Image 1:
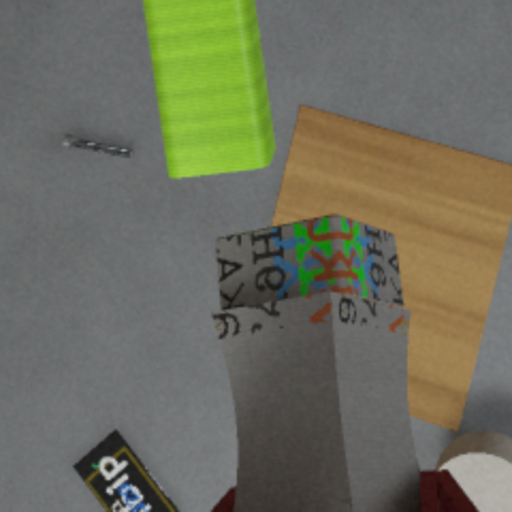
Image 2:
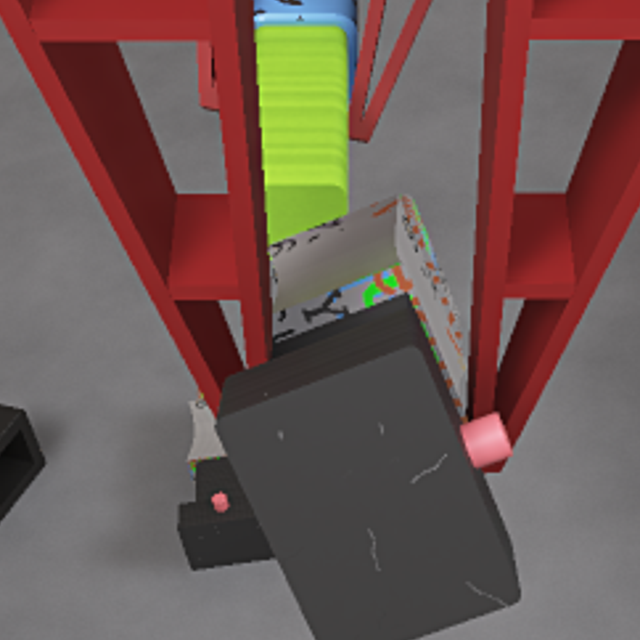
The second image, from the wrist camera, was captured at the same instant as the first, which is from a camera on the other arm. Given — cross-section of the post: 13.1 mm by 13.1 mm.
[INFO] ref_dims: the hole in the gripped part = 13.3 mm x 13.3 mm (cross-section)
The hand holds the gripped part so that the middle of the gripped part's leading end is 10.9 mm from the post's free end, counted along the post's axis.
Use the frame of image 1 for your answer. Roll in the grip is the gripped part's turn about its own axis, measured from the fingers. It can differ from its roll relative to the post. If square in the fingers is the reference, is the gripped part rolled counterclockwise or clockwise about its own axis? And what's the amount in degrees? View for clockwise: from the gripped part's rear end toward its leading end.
22° counterclockwise
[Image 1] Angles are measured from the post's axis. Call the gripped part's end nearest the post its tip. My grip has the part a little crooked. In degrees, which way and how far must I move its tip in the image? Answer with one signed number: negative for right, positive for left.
3°
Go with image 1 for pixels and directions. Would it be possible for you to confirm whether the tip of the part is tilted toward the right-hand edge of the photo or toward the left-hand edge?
It is tilted toward the right-hand edge.
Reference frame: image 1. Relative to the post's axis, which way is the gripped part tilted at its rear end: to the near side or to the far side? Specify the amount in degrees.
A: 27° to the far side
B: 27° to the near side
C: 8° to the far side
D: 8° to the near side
B
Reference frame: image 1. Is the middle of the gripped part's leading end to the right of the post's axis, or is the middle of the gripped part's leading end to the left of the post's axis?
right
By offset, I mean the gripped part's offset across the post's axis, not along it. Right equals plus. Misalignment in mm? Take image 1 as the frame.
9.3 mm
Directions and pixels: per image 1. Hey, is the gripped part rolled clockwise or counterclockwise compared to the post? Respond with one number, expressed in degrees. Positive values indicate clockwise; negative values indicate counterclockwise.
-22
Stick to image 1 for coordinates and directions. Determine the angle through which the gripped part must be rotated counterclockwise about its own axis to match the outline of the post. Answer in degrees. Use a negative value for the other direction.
-22
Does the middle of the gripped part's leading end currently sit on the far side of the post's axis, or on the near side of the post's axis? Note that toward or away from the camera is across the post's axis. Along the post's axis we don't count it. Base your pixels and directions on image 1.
near side
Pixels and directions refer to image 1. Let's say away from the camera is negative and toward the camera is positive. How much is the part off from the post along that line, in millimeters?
+1.3 mm
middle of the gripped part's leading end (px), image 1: x=306, y=236
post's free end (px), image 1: x=223, y=161
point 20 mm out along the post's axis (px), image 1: x=245, y=312
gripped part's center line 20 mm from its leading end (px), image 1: x=323, y=398
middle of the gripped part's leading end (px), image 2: x=368, y=282
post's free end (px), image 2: x=295, y=223
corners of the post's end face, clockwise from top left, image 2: x=240, y=184, x=345, y=184, x=347, y=260, x=247, y=260
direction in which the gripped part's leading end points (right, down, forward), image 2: [-0.01, -0.40, 0.92]
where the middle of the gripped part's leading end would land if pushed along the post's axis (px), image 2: x=368, y=222
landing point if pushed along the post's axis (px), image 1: x=294, y=153
